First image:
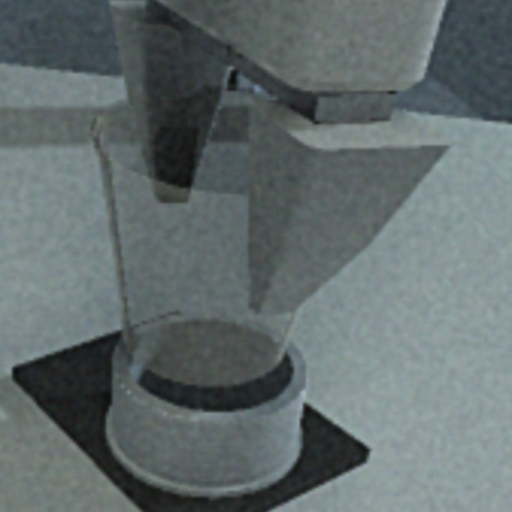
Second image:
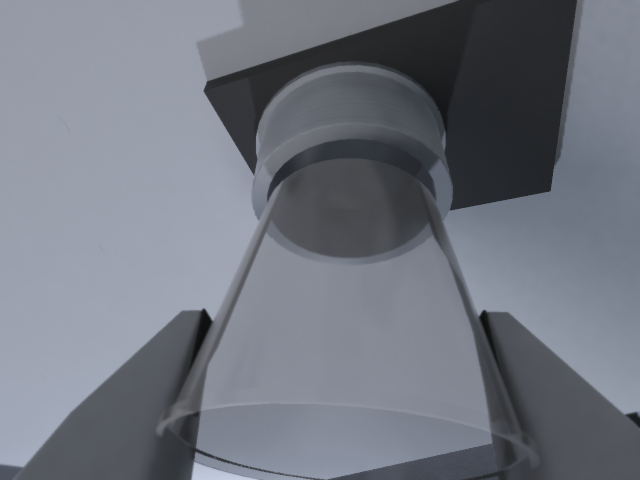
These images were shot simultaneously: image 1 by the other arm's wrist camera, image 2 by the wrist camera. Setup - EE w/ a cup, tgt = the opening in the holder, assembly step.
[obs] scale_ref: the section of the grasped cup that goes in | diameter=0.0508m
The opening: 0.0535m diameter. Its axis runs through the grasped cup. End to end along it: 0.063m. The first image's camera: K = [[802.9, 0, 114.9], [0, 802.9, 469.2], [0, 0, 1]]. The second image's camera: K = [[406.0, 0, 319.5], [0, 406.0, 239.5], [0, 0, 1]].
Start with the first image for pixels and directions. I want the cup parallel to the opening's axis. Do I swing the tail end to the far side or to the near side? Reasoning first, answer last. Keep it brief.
Leading end at (203, 336)
50 mm back along its center line: (222, 182)
If it were straight, that would be at (219, 179)
The difference has a component of 3.3 px to the near side
At about 1.42 px/mm, that's 3.3 / 1.42 = 2.3 mm
Its tail end leans asin(2.3 / 50) = 3° that way, so its leading end points to the far side
=> Far side
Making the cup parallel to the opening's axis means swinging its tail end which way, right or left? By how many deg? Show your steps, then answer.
Leading end at (203, 336)
50 mm back along its center line: (222, 182)
If it were straight, that would be at (219, 179)
The difference has a component of 3.6 px right
At about 3.69 px/mm, that's 3.6 / 3.69 = 1.0 mm
Its tail end leans asin(1.0 / 50) = 1° that way, so its leading end points left
=> Left, 1 degree
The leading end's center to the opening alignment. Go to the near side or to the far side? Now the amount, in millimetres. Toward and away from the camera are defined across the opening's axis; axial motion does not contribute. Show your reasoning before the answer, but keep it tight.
The first image: leading end at (203, 336), opening at (210, 362)
The second image: leading end at (350, 225), opening at (350, 208)
Let g be the gap along the axis, d the offset away from the first image's camera, and s the offset to the right in the first image
s ≈ -2.8 mm
In the first image it looks 7.7 mm out along the axis: 0.84 g + 0.55 d = 7.7
In the second image it looks -0.1 mm across the axis (right is positive): 0.89 d - 0.46 s = -0.1
Solving: g = 10.2 mm, d = -1.6 mm
=> Far side, 1.6 mm
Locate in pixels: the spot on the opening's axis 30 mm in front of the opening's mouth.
(219, 278)
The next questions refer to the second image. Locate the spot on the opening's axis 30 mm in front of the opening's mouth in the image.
(352, 287)
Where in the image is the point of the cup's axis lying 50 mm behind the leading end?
(343, 395)
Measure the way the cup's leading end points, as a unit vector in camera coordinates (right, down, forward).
[0.08, -0.77, 0.63]
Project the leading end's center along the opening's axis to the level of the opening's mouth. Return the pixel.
(350, 201)
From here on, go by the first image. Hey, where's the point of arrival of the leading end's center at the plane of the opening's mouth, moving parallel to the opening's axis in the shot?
(201, 363)
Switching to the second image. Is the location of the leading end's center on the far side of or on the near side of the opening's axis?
Near side
